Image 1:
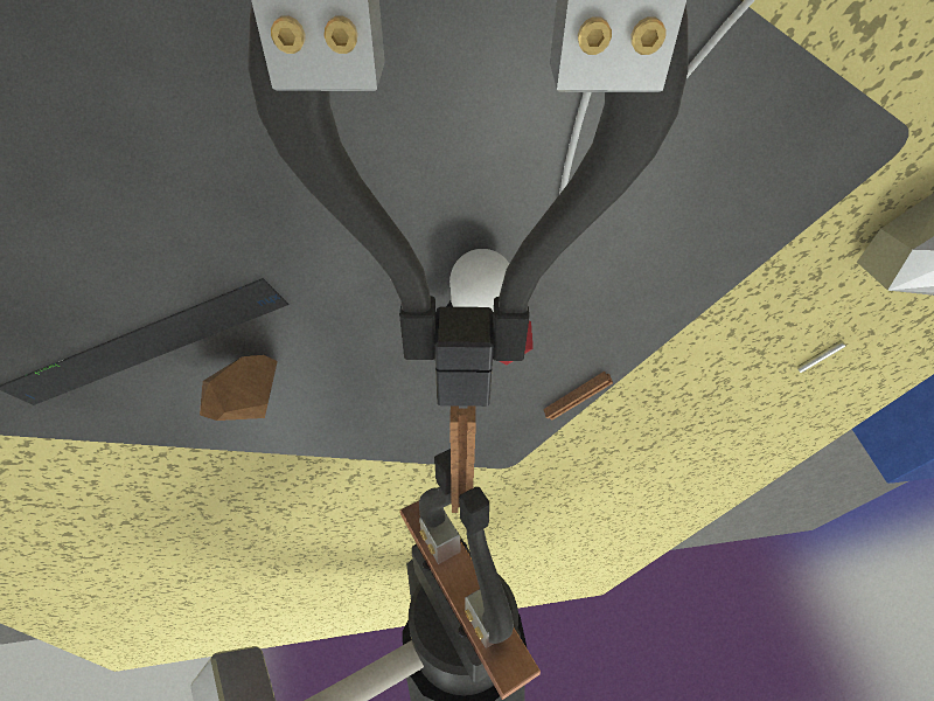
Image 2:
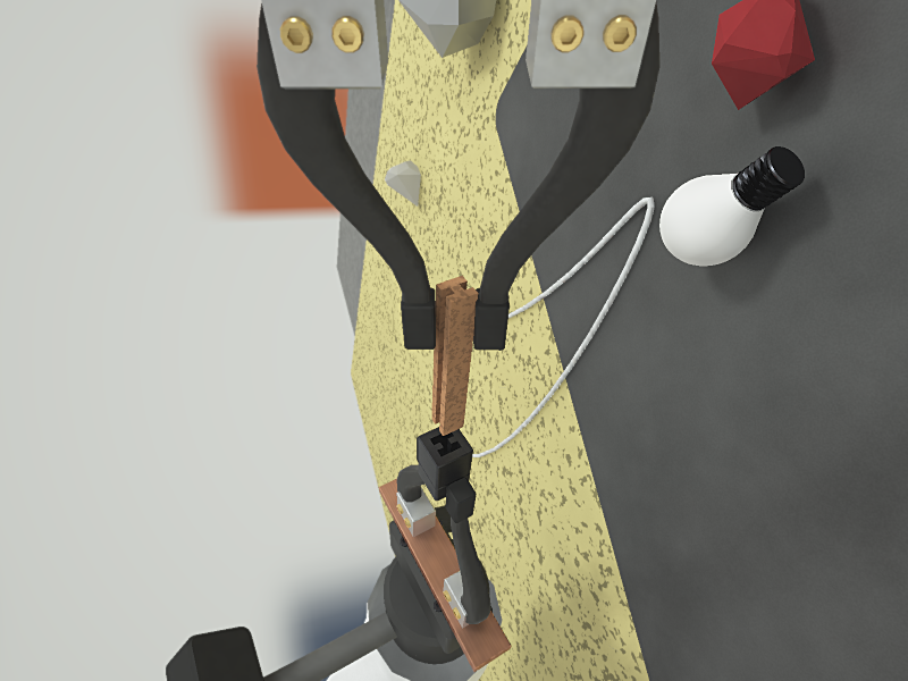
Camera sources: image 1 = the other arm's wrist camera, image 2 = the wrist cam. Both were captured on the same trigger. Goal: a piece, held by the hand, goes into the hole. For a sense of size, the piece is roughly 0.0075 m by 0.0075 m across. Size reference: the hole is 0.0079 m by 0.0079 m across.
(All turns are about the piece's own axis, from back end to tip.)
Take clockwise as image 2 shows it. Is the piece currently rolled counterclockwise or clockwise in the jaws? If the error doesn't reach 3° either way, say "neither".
counterclockwise
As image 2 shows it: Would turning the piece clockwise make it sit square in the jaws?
yes
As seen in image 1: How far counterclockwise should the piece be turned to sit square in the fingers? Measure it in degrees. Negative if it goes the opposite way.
31
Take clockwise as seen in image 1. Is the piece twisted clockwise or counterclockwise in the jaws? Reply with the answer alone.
clockwise
